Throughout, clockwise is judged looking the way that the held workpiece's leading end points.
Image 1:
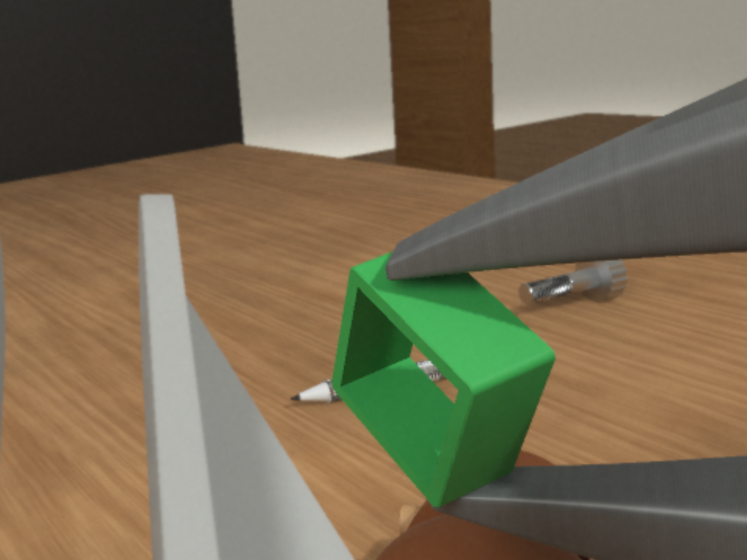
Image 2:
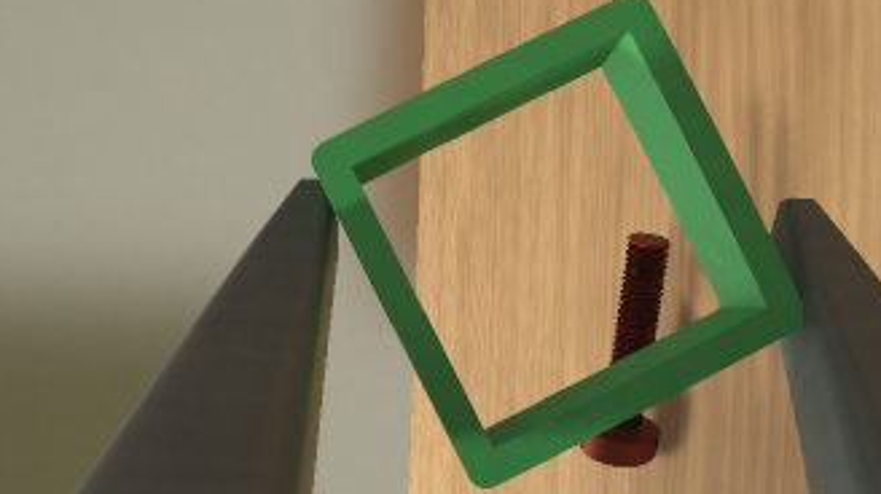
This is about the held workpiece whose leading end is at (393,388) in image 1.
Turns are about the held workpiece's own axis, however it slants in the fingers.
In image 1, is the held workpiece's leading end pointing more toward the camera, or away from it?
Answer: Toward

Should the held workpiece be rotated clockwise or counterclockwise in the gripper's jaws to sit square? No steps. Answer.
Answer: Clockwise
